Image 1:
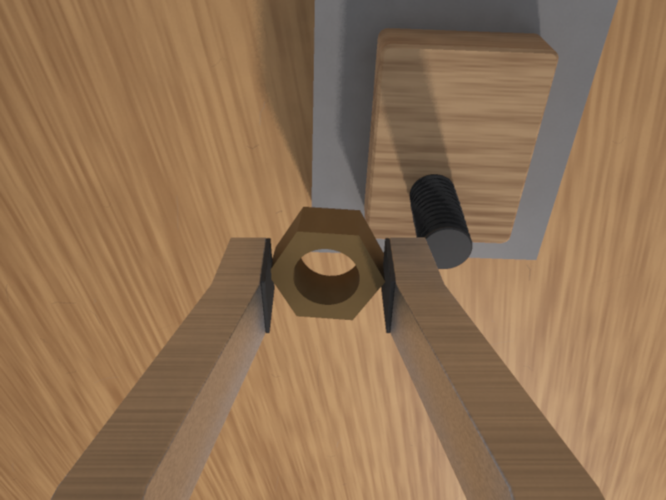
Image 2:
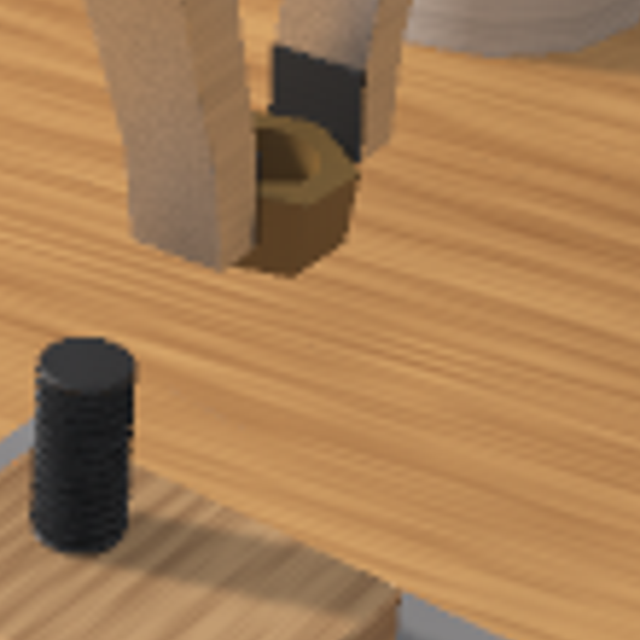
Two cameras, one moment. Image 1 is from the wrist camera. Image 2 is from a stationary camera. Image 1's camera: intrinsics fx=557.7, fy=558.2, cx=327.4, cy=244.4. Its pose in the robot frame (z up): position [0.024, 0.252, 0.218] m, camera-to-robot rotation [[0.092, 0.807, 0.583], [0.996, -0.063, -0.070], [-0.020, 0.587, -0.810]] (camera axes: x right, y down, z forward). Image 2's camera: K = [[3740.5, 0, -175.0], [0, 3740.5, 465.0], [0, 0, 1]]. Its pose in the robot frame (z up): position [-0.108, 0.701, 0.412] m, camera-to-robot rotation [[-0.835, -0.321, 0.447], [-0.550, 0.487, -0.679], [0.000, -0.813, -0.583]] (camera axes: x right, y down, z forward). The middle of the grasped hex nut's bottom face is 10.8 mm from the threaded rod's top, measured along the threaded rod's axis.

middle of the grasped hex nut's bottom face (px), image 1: [329, 249]
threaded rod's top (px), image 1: [446, 249]
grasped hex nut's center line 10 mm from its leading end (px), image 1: [327, 270]
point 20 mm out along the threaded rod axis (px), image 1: [457, 294]
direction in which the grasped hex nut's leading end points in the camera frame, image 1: [0.07, -0.51, 0.86]
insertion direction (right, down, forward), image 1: [0.02, -0.59, 0.81]
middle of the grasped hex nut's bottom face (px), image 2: [252, 227]
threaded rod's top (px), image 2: [86, 361]
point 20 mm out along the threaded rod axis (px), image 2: [92, 253]
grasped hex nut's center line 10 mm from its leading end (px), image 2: [263, 174]
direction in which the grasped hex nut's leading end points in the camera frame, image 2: [-0.10, 0.80, 0.59]
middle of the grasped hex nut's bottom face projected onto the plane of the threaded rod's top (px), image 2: [247, 285]
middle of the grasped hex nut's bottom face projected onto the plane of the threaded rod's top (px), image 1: [330, 227]
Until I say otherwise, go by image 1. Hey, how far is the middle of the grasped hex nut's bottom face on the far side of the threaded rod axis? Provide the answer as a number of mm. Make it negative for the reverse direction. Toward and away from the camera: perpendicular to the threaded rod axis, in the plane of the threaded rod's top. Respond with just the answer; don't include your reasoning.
-12.8
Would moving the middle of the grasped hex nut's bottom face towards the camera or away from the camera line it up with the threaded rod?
away
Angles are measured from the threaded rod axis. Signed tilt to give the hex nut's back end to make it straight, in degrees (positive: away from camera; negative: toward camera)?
+6°
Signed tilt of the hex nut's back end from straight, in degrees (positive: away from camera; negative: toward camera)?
-6°
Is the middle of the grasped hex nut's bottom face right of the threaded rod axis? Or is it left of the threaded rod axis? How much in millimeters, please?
32.5 mm left
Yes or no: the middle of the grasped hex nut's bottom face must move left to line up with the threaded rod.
no
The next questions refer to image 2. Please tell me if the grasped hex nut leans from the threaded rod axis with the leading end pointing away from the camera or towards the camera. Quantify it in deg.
0°
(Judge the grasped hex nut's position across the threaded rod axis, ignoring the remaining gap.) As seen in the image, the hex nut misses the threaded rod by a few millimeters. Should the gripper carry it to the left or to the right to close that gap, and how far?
To the left, 24.6 mm
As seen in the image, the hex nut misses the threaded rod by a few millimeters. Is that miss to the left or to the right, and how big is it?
To the right, 24.6 mm
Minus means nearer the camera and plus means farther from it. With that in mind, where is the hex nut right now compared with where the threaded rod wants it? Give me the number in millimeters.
+24.8 mm
